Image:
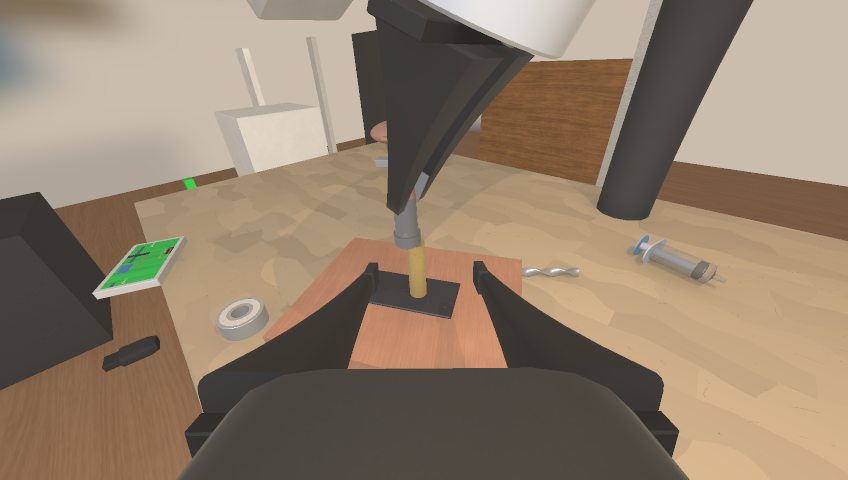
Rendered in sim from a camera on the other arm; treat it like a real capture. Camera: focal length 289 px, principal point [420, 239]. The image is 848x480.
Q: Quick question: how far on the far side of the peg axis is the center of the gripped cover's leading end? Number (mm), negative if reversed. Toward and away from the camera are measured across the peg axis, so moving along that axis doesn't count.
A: -2

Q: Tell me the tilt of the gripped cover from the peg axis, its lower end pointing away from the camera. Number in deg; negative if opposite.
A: -0.3

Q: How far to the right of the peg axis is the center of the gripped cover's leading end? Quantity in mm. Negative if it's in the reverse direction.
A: -5

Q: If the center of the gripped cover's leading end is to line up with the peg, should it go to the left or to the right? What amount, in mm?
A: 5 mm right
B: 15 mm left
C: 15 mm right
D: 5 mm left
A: A
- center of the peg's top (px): [415, 242]
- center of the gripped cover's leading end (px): [408, 242]
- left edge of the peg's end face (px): [406, 243]
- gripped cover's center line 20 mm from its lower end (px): [405, 216]
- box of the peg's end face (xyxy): [406, 237, 424, 247]
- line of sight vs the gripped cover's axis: 58.1°
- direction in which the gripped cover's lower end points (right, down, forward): [0.05, 0.85, 0.53]
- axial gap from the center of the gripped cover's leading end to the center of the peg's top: 2 mm
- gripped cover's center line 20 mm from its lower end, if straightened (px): [406, 216]
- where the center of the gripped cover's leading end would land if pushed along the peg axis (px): [408, 244]
